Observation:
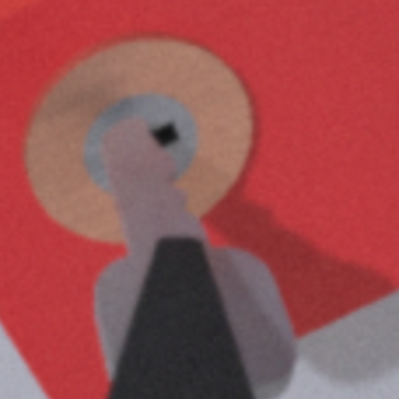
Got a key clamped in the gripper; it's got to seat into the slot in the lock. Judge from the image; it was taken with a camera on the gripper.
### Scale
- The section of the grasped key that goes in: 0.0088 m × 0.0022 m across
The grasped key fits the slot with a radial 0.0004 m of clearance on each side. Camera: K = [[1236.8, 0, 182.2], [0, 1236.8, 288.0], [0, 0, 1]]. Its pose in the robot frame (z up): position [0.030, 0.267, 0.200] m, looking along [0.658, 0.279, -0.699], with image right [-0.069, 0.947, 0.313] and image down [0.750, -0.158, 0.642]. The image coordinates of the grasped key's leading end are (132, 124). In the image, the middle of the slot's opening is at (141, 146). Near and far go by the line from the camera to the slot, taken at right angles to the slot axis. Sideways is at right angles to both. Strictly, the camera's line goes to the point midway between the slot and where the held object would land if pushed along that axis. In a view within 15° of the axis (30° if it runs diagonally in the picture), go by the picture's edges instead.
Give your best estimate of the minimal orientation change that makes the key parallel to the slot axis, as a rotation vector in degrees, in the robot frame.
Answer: [-3, -11, -1]

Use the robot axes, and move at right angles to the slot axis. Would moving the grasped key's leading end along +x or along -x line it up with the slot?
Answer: +x

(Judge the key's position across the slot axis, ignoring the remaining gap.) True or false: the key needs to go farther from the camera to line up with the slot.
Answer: True

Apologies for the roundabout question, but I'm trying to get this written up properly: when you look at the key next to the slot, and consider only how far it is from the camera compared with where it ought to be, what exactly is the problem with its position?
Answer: It's too close to the camera
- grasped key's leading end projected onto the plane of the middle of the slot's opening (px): (127, 114)
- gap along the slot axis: 2.4 mm
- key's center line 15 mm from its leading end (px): (159, 212)

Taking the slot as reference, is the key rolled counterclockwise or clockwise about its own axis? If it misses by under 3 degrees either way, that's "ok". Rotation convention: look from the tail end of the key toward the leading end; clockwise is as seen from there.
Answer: clockwise

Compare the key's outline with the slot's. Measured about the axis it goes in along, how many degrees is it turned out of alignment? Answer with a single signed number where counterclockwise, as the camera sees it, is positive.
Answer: -23 degrees
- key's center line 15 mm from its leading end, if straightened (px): (167, 191)
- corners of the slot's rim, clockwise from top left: (102, 154), (172, 120), (180, 138), (111, 172)

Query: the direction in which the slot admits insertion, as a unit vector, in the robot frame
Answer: [0.07, 0.03, -1.00]

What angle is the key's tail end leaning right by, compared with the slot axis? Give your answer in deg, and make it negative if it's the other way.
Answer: -7

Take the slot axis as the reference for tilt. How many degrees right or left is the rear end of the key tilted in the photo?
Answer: 7° left.

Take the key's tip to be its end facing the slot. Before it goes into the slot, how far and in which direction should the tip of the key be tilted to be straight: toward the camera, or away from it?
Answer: 9° away from the camera

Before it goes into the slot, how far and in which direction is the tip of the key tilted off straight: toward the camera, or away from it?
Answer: 9° toward the camera
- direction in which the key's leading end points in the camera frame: [-0.22, -0.74, 0.64]

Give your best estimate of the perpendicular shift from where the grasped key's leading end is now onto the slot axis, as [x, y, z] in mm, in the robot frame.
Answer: [4.7, 1.9, 0.4]
